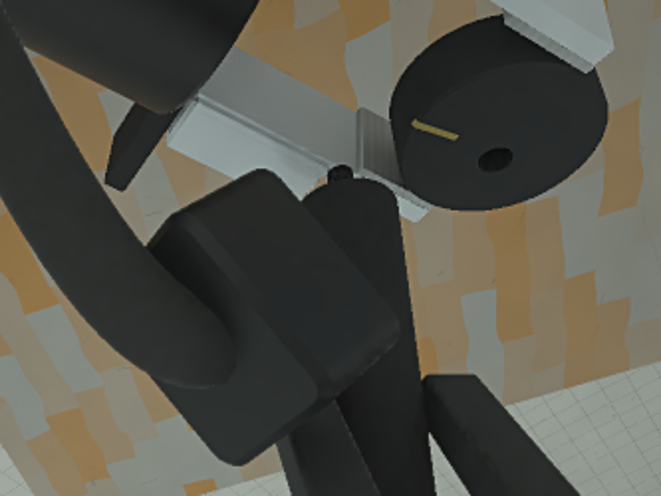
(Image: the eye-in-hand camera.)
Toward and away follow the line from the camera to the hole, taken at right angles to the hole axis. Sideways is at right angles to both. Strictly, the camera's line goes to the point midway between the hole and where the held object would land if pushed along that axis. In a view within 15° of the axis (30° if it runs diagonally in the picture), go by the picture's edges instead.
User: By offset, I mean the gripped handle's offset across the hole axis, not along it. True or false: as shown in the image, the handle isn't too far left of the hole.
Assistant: False
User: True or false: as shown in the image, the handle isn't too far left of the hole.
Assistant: False
